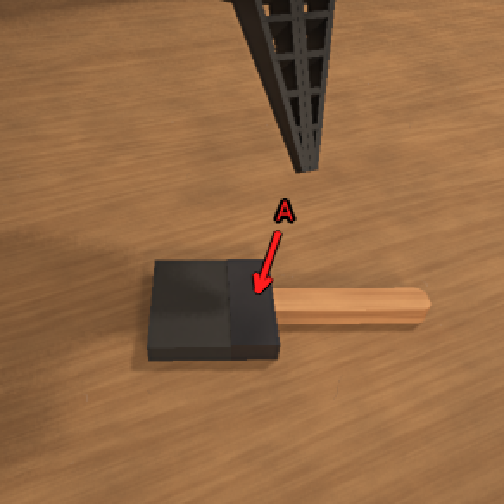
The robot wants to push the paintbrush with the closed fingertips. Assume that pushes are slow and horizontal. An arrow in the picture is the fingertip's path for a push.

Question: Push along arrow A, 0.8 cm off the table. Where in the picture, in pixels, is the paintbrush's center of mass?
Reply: [255, 306]

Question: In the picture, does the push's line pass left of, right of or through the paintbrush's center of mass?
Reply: Through it

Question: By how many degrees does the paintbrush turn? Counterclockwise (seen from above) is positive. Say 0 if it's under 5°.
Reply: 0
